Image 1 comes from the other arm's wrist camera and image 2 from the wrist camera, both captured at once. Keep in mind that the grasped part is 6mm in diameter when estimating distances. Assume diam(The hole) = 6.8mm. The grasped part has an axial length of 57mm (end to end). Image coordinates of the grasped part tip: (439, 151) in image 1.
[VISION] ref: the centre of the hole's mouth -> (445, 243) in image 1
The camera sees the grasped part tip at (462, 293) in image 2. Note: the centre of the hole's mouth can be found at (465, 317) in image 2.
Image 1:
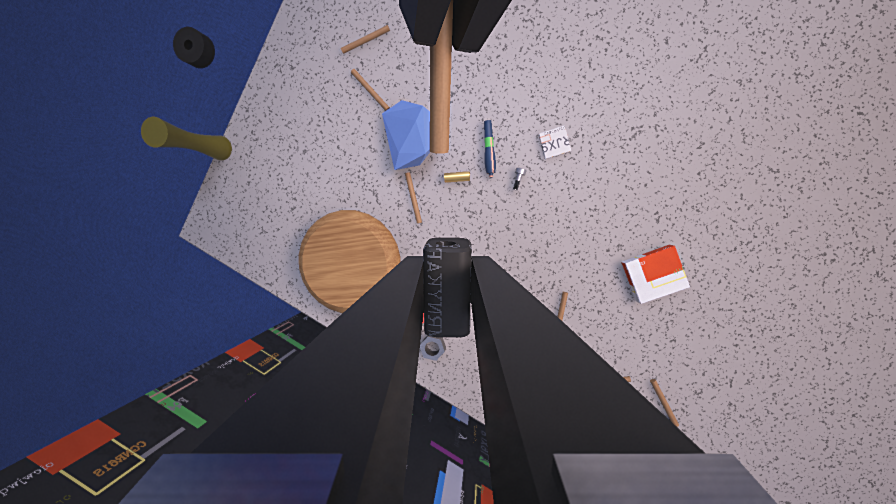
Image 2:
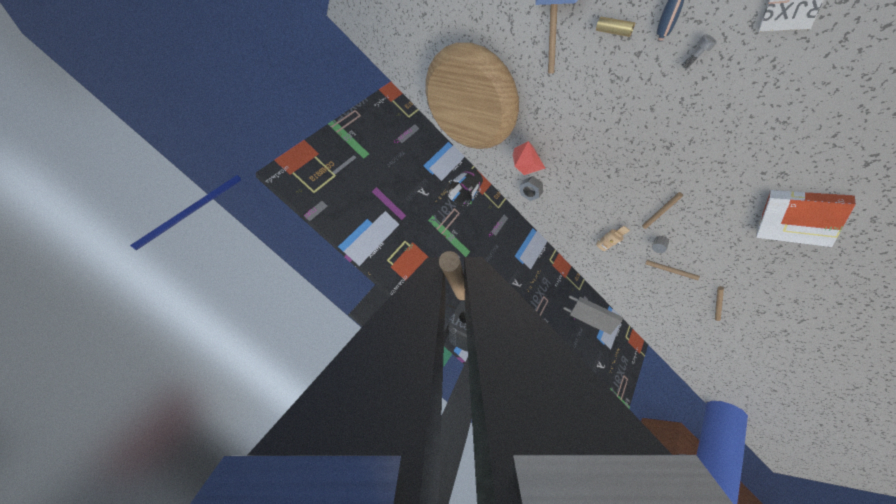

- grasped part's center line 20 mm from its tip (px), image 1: (440, 80)
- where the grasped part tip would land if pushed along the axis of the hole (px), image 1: (439, 243)
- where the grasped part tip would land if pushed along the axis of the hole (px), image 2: (461, 315)
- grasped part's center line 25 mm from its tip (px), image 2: (457, 282)
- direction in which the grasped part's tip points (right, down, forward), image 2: [0.11, 0.28, 0.96]
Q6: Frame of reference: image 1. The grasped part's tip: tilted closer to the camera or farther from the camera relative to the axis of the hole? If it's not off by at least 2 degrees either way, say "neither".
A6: farther
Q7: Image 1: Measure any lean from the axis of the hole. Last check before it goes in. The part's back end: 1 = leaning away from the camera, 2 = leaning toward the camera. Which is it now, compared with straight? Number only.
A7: 2
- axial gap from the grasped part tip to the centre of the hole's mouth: 29.5 mm
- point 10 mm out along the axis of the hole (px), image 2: (465, 310)
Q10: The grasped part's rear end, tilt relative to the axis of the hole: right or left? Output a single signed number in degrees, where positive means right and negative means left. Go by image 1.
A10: 1
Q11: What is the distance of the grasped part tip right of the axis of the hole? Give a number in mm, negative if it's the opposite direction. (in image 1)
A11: -2.2
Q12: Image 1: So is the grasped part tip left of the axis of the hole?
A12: yes
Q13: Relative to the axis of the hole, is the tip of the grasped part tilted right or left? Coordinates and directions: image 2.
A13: right
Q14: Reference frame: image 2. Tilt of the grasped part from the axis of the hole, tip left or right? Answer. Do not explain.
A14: right
